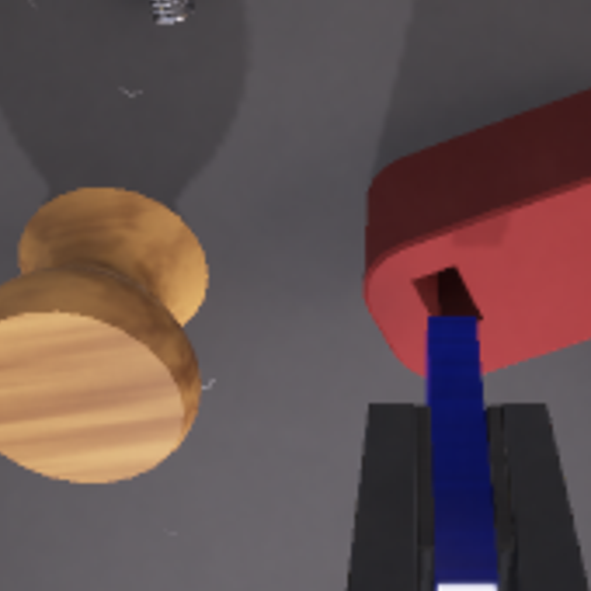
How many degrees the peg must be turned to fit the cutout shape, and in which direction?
24° counterclockwise
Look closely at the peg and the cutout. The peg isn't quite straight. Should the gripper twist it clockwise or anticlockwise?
anticlockwise
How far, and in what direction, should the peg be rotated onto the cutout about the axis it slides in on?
24 degrees counterclockwise
